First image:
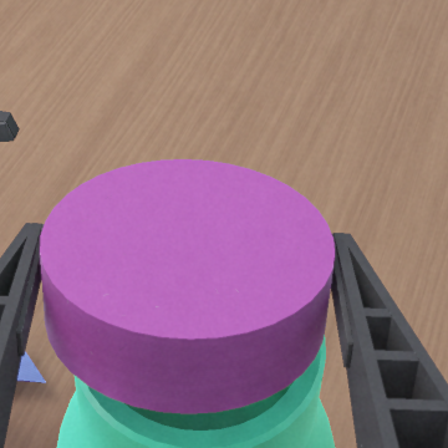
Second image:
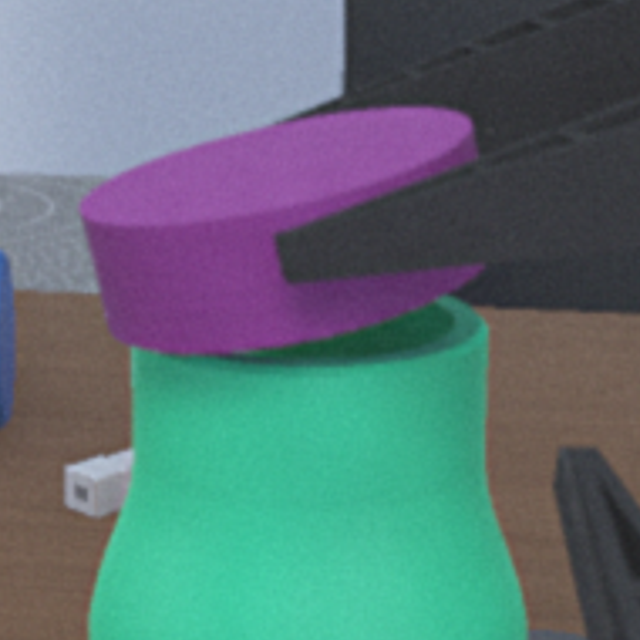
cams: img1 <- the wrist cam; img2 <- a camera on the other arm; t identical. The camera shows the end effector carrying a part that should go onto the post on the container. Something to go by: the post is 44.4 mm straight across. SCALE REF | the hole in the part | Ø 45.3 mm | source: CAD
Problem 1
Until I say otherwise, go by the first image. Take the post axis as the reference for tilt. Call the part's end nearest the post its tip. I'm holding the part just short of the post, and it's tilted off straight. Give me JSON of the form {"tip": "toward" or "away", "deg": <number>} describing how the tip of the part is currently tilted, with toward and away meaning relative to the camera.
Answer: {"tip": "toward", "deg": 12}
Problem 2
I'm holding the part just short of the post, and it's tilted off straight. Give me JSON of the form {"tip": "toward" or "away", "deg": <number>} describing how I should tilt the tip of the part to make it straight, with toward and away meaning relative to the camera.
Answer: {"tip": "away", "deg": 12}
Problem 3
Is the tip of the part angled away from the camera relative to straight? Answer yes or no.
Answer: no
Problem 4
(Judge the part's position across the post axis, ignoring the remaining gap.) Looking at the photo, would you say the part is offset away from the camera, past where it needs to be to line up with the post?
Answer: Yes
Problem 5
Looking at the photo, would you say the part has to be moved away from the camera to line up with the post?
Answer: No
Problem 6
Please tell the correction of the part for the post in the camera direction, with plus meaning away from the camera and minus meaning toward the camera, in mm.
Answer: -1.9 mm
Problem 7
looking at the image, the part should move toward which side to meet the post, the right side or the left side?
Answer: the right side
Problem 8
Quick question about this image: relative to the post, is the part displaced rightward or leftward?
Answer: It's displaced leftward.
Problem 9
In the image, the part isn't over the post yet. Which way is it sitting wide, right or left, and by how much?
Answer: Left, 2.4 mm
